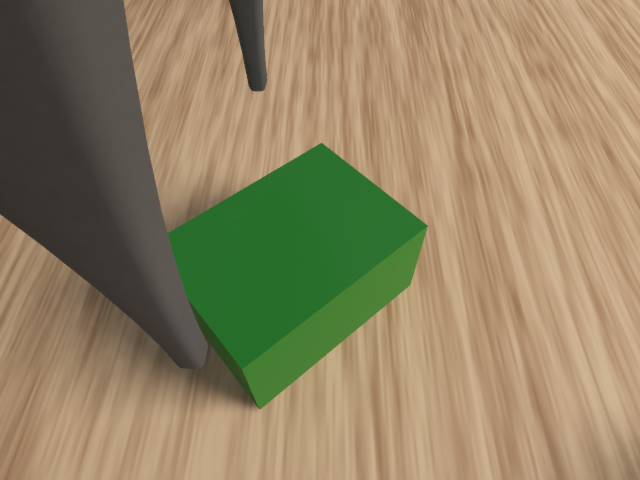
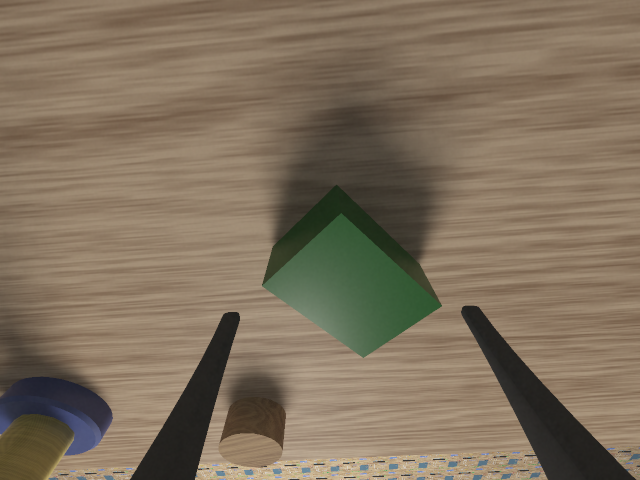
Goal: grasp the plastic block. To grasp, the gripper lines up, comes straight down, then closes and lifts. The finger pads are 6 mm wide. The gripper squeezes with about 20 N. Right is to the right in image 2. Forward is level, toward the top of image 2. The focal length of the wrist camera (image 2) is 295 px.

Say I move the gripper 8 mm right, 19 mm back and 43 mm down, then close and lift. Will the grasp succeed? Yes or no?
Yes

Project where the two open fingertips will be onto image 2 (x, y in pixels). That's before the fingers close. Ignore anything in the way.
[273, 288] and [435, 284]

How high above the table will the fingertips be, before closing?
26 mm

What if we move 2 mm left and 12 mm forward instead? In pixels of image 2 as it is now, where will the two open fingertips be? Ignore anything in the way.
[230, 295] and [462, 288]

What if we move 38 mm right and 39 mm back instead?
[325, 374] and [519, 370]
